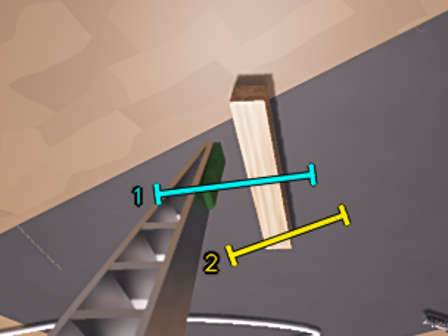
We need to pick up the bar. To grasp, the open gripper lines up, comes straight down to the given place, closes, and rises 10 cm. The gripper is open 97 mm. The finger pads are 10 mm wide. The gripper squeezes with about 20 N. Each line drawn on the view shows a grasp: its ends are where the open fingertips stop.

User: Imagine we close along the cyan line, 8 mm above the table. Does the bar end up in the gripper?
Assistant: Yes.
